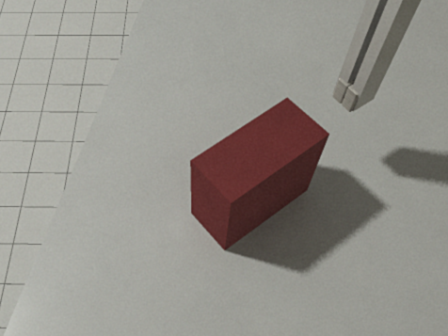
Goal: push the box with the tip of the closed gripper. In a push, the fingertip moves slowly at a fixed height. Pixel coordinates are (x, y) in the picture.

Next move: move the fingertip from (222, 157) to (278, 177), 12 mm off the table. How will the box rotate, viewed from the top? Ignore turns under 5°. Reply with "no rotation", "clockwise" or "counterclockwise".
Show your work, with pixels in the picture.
In the picture, it goes mostly right.
The center of mass is at (254, 176). Projected to the push's height, it's at (251, 192).
The push's line passes above the center of mass.
Pushing right, above the center of mass, turns it clockwise.
Answer: clockwise
